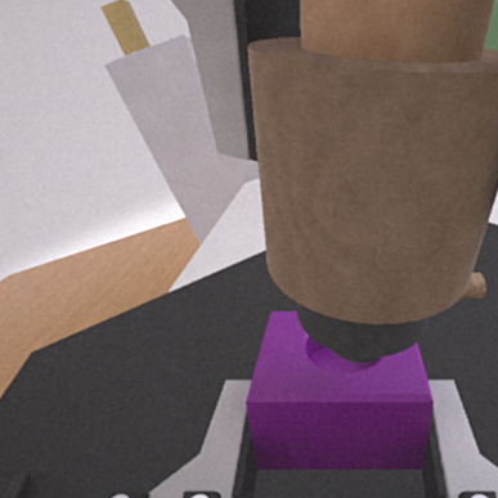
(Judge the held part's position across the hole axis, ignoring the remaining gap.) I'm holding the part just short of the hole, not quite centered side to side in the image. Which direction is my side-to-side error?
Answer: Rightward.
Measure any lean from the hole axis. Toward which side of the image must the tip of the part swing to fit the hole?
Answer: Right
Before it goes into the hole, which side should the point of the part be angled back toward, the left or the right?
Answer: It should be angled back toward the right.
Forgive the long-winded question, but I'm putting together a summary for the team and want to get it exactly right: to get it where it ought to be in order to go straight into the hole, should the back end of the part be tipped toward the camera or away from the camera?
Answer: Away
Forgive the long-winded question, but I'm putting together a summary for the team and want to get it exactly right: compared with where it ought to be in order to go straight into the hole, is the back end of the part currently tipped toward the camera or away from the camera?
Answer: Toward
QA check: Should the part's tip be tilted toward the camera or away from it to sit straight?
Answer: The tip should be tilted 7° toward the camera.
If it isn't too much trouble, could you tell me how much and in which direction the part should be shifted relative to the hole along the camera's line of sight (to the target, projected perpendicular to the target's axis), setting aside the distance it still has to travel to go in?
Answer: 12.2 mm away from the camera
